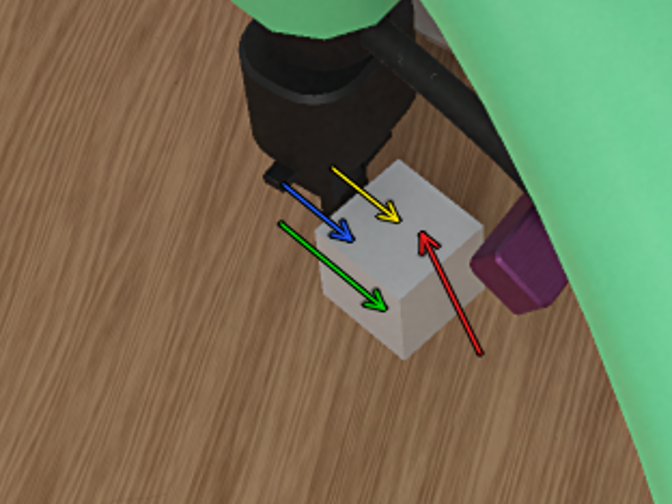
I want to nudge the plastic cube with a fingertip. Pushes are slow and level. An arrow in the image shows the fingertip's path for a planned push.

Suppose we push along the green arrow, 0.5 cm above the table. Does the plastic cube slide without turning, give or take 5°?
No
